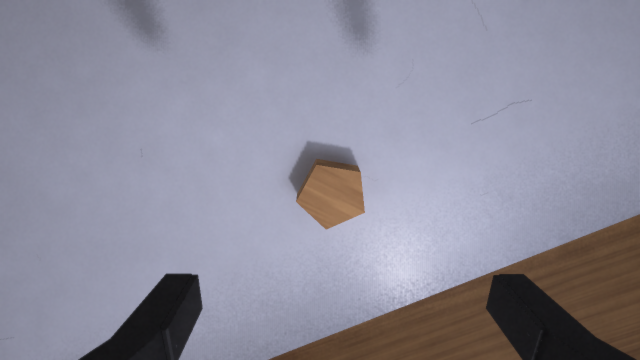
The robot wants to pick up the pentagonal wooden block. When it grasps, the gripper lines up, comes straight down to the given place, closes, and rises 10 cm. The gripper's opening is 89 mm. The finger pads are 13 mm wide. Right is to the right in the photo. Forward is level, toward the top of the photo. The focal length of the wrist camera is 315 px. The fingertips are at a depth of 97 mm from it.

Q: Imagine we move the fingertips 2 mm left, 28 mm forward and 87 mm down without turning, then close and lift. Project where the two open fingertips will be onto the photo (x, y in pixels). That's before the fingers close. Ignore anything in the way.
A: (247, 141) and (411, 142)

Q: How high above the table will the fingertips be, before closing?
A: 6 mm

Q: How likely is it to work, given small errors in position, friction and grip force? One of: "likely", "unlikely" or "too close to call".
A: unlikely

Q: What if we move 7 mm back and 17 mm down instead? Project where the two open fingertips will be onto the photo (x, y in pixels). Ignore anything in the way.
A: (219, 275) and (461, 275)

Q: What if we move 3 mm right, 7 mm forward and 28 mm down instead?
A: (231, 226) and (462, 227)

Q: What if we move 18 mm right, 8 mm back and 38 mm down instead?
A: (276, 247) and (482, 247)

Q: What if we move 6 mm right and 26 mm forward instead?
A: (212, 215) and (527, 216)

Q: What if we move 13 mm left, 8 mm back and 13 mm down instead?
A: (180, 286) and (431, 286)

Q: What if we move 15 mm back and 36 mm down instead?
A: (234, 263) and (439, 264)
